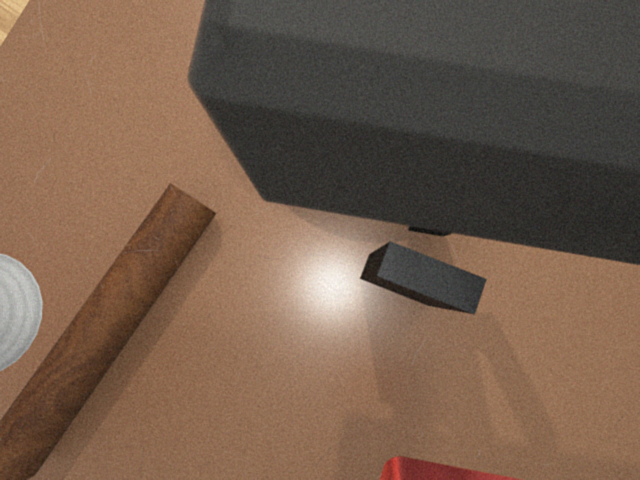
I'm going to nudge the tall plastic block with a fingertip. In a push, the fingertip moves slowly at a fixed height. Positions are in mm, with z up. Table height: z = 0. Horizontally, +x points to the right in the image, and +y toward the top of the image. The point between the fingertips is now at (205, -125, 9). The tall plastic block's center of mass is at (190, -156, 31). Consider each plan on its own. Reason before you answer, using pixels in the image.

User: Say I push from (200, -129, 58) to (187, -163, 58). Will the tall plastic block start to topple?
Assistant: Center of mass: (412, 278)
Path: (450, 214) to (422, 294)
The push is 58 mm up, and the edge of the base is 8 mm past the center of mass.
Tipping takes table friction over about 0.1, and most tables have more.
Answer: Yes

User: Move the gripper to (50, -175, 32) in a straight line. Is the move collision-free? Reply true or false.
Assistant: Path of the gripper's tip: (427, 223) to (122, 319)
Height above the table: 9 mm to 32 mm
After 27 mm, a finger hits the tall plastic block at (390, 241).
Answer: false

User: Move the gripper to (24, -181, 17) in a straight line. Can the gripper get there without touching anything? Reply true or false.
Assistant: Path of the gripper's tip: (427, 223) to (85, 328)
Height above the table: 9 mm to 17 mm
After 27 mm, a finger hits the tall plastic block at (387, 242).
Answer: false
